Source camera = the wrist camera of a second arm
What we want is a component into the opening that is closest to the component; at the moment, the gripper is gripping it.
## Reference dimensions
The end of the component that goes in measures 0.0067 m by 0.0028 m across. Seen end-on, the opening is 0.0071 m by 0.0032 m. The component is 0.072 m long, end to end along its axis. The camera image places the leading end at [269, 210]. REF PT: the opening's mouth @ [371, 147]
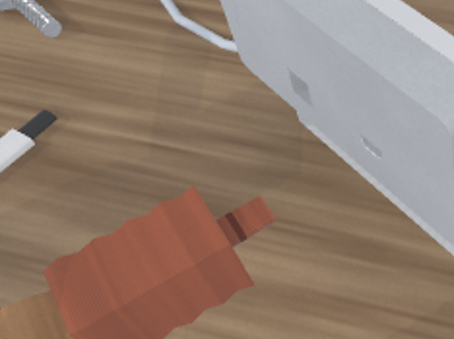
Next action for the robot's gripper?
Swing the component's tail end 5° down in the image and 7° toward the camera, pivoting on its leading end. Shift the component 1.3 mm down in the image and 1.4 mm toward the camera. Then push it straight in.
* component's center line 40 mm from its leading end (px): [67, 325]
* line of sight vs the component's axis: 86°

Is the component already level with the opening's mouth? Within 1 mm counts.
no
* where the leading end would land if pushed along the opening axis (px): [365, 143]
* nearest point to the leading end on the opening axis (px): [274, 214]
